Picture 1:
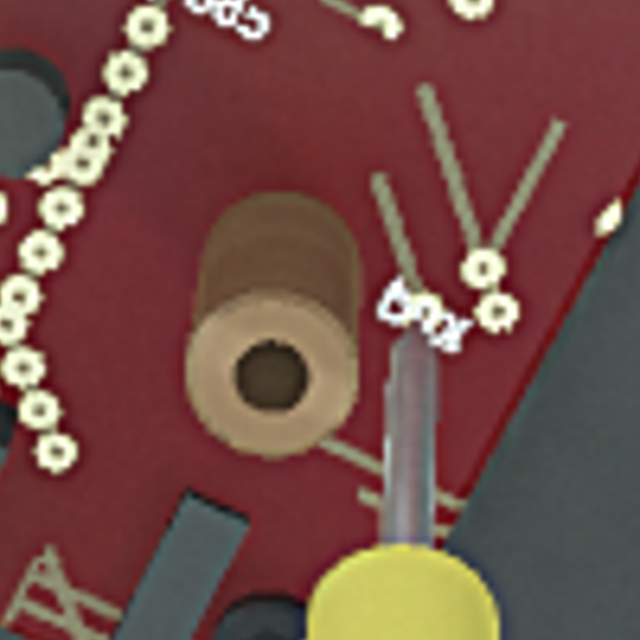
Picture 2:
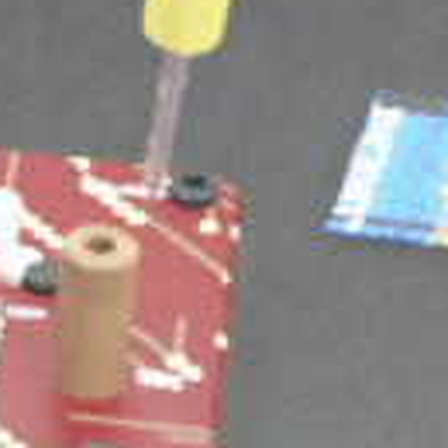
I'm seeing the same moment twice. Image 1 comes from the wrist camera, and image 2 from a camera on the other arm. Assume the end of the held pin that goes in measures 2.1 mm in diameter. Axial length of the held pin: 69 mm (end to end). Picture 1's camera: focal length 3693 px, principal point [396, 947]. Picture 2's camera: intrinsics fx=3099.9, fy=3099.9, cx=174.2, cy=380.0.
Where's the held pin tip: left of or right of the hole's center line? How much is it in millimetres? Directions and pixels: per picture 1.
6.3 mm right

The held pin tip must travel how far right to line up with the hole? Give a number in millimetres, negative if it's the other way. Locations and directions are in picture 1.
-6.3

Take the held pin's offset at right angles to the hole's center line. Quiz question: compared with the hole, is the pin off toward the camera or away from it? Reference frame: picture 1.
Toward it

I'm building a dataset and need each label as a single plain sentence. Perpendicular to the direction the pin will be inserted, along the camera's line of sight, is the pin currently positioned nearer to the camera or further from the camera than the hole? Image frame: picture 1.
It is positioned nearer to the camera.

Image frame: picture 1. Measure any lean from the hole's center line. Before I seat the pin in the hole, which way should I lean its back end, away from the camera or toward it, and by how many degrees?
Toward the camera, by 12 degrees.

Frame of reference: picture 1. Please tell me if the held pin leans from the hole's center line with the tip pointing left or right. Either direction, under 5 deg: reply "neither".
neither

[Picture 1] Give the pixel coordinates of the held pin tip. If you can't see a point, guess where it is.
[416, 320]

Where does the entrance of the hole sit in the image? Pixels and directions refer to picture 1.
[271, 377]

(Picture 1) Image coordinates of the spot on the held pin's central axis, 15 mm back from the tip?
[407, 505]

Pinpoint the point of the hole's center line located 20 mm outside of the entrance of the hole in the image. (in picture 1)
[257, 539]

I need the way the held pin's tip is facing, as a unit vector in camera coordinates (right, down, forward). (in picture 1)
[0.03, -0.63, 0.78]

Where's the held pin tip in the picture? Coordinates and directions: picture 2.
[149, 203]

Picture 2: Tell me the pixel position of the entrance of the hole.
[100, 244]

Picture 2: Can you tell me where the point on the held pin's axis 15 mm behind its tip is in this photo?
[170, 94]

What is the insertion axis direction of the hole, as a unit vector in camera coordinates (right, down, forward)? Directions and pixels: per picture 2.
[-0.09, 0.80, 0.59]

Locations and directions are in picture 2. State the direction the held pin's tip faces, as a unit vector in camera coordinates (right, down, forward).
[-0.14, 0.66, 0.74]

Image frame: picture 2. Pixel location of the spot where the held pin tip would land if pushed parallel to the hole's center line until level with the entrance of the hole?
[148, 218]

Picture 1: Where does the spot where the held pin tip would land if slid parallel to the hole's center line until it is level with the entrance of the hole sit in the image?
[415, 307]

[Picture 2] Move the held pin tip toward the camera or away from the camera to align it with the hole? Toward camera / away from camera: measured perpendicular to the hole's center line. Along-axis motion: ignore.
toward

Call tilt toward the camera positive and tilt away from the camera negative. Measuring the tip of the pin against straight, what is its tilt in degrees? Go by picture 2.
-11°
